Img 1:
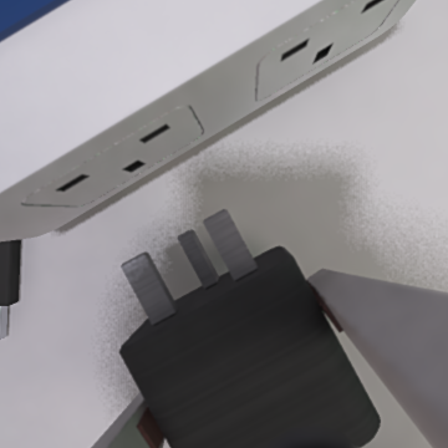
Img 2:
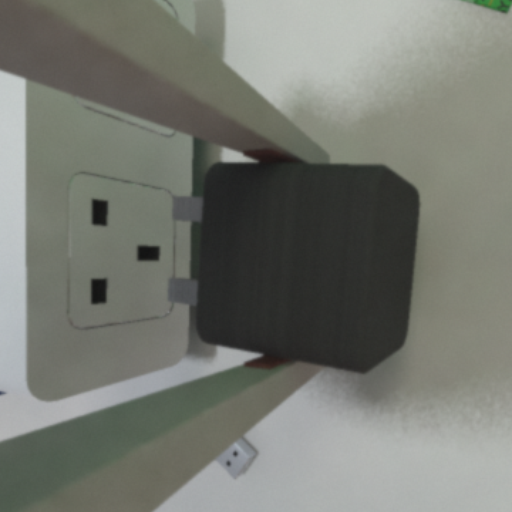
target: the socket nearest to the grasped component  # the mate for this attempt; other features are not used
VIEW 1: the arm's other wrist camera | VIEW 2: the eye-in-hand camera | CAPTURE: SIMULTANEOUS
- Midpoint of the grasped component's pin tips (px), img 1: (180, 233)
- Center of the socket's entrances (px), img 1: (126, 163)
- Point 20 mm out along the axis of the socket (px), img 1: (166, 231)
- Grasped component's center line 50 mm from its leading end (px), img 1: (270, 401)
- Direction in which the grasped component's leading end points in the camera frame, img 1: [-0.47, -0.88, 0.00]
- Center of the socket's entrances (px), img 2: (128, 252)
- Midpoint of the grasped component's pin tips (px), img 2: (198, 250)
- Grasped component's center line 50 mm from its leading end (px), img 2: (357, 266)
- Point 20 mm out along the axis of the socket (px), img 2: (181, 255)
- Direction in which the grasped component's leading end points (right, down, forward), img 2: [-0.93, -0.11, 0.34]
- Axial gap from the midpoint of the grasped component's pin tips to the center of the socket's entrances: 22.2 mm
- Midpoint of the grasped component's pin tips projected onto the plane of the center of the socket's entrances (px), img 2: (141, 247)
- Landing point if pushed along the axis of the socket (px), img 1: (137, 161)
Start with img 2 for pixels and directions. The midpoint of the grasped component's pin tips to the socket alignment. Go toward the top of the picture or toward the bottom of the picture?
Down
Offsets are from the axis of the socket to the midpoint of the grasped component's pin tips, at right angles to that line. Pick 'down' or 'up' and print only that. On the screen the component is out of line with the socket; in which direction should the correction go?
down
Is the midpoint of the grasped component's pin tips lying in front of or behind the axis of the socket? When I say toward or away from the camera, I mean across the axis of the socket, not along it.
Behind
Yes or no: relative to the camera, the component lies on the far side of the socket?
Yes
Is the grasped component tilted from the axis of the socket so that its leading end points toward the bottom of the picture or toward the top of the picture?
Up
